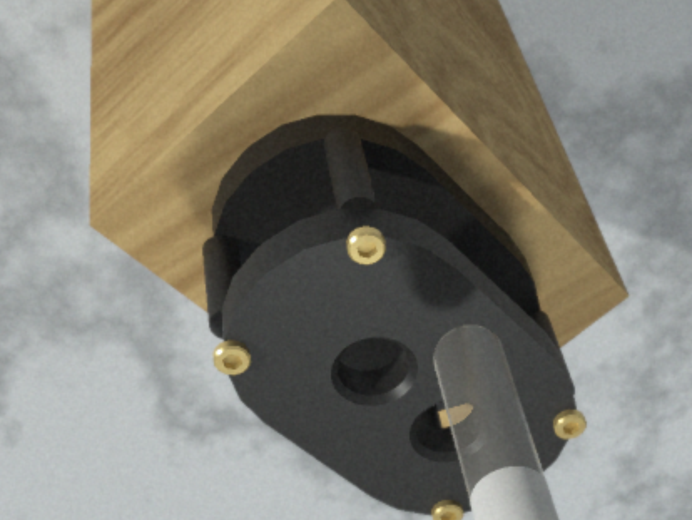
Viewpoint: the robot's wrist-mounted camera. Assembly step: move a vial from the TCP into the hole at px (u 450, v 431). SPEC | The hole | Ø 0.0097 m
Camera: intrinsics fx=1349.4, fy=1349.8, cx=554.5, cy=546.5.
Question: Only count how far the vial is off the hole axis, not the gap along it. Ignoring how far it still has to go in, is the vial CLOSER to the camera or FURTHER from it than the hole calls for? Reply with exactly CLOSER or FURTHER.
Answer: CLOSER
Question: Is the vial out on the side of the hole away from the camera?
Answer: No
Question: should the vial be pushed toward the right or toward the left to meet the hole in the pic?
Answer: toward the left
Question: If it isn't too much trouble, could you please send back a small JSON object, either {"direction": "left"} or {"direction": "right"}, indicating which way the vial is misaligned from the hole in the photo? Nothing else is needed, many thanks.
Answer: {"direction": "right"}
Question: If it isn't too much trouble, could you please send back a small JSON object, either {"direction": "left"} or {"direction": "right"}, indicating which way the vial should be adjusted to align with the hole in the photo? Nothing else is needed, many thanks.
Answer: {"direction": "left"}
